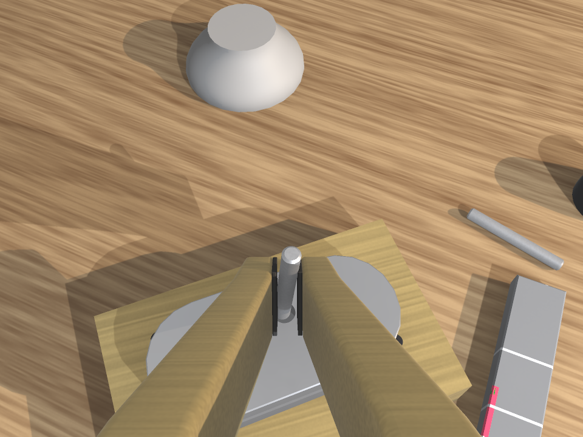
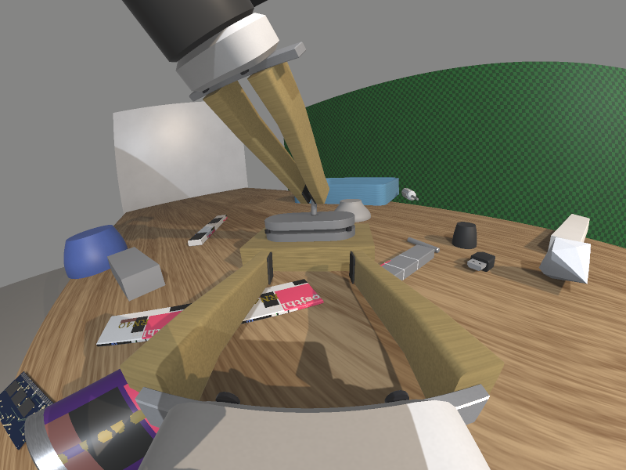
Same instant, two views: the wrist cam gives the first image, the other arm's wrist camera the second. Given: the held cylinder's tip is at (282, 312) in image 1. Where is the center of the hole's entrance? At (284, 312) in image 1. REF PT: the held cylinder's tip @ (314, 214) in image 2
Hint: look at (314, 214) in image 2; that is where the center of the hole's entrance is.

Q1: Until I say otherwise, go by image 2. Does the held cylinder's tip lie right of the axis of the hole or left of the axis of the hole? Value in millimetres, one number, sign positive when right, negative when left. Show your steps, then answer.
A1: Bottom at (314, 214), hole at (314, 214)
Gap along the axis ≈ 0.3 mm
Pushed straight in, it lands at (314, 214)
Its miss has a component of 0.8 px left
Scale that way ≈ 1.09 px/mm
Offset = 0.8 / 1.09 = 0.7 mm
=> -0.7
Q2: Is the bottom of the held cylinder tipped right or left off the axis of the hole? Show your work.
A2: Bottom at (314, 214)
10 mm back along its center line: (313, 203)
If it were straight, that would be at (313, 203)
The difference has a component of 0.7 px right
At about 1.11 px/mm, that's 0.7 / 1.11 = 0.6 mm
Its rear end leans asin(0.6 / 10) = 3° that way, so its bottom points left
=> Left
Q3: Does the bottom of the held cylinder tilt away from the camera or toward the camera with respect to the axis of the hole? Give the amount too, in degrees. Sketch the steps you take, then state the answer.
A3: If it were straight, the held cylinder would be seen about 78° from end-on
It's seen about 76° from end-on
Its rear end leans 78 - 76 = 2° toward the camera, so its bottom points away from the camera
=> Away, 2°
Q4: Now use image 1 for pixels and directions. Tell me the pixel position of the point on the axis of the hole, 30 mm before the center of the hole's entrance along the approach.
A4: (283, 272)
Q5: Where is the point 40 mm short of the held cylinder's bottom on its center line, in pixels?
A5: (291, 256)
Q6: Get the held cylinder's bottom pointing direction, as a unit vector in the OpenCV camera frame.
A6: [-0.07, 0.50, 0.86]
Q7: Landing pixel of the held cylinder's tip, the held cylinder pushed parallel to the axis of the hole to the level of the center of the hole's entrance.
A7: (282, 312)
